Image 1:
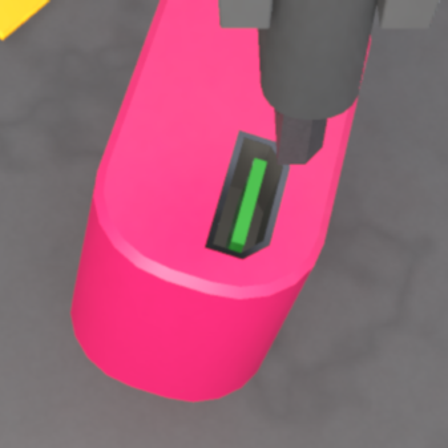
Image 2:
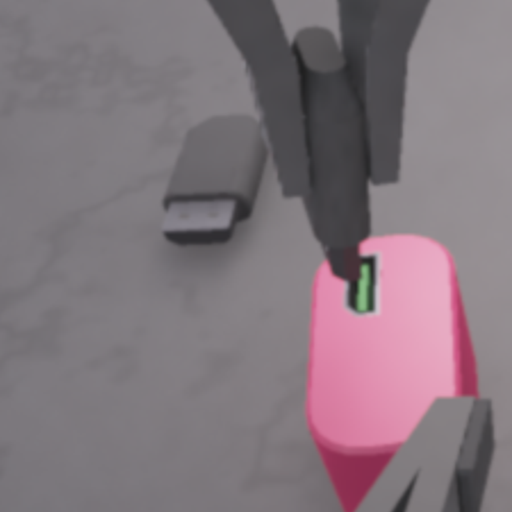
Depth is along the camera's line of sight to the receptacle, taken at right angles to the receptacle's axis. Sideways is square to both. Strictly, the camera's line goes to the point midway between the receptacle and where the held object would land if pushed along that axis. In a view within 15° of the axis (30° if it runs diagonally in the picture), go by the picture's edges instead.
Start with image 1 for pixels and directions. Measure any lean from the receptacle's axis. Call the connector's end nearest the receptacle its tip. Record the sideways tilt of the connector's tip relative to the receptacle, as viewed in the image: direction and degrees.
Right, 10°
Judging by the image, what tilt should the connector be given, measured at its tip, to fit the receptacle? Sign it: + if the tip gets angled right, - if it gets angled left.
-10°
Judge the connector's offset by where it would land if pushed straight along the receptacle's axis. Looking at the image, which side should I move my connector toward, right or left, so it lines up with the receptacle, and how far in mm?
Left, 0.9 mm
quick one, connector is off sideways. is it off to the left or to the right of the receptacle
to the right
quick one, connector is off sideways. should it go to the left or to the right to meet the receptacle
to the left
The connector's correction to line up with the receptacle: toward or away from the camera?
Toward
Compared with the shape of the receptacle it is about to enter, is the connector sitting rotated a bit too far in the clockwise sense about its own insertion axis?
No
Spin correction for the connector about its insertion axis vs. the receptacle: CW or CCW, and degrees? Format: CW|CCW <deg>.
CW 15
